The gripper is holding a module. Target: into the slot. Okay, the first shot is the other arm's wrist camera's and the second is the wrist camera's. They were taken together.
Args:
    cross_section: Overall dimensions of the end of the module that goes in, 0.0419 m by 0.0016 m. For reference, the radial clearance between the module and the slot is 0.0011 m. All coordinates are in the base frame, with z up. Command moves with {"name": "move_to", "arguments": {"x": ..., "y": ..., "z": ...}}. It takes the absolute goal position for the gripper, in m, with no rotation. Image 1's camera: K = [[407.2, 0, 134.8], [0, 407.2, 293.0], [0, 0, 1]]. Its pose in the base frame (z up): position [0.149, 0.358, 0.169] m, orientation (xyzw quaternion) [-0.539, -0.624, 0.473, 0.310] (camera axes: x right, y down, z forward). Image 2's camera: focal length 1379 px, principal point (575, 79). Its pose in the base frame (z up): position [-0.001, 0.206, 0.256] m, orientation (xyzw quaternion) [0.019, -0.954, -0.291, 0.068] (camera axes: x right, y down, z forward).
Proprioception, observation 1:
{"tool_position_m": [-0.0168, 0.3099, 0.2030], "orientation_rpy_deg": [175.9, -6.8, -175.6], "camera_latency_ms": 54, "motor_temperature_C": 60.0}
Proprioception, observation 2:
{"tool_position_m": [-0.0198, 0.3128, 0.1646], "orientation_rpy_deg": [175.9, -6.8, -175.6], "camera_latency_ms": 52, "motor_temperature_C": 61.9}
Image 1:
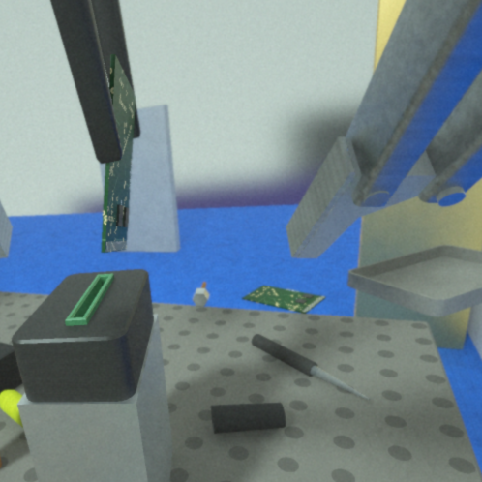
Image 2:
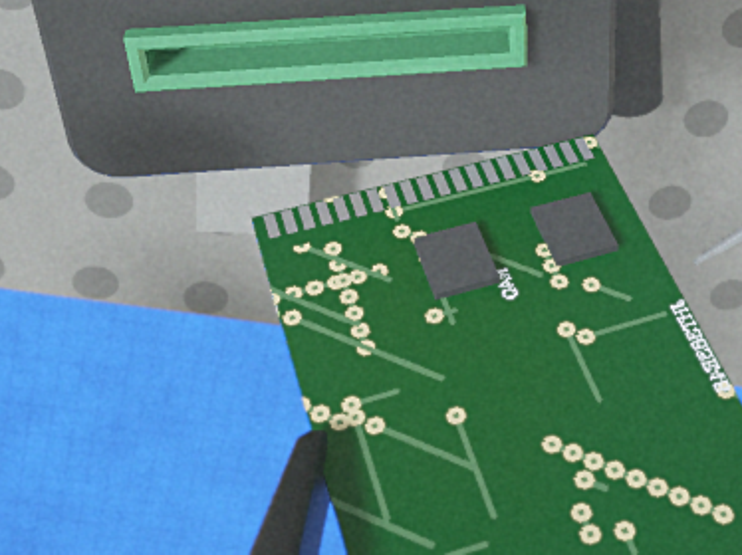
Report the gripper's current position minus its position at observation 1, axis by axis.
[-0.0030, 0.0029, -0.0384]
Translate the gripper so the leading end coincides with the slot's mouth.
{"name": "move_to", "arguments": {"x": -0.0082, "y": 0.3044, "z": 0.1507}}
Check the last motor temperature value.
61.9 C
